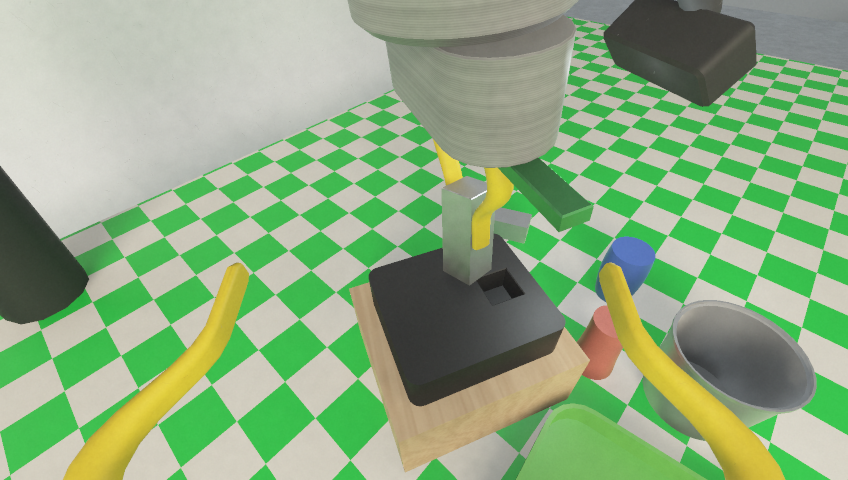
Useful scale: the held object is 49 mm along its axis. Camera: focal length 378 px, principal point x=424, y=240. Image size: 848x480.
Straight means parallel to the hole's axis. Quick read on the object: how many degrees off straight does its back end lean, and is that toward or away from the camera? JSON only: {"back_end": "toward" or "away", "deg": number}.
{"back_end": "away", "deg": 11}
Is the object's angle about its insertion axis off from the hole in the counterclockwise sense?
Yes.
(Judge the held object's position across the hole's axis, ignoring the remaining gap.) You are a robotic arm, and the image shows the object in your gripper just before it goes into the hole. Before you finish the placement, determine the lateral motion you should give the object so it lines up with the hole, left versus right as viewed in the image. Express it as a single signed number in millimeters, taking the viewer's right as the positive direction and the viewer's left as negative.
+17.6 mm
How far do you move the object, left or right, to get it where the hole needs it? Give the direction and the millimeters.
17.6 mm right
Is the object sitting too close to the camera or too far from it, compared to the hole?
Too far
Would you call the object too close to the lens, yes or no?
No
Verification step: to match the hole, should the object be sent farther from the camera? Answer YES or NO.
NO
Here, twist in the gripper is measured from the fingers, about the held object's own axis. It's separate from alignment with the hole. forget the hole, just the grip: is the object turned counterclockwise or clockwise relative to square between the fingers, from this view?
counterclockwise
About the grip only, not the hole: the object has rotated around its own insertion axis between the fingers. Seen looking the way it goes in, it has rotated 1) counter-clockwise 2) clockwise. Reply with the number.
1
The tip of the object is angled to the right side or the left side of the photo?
It is angled to the right side.
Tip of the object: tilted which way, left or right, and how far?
4° to the right
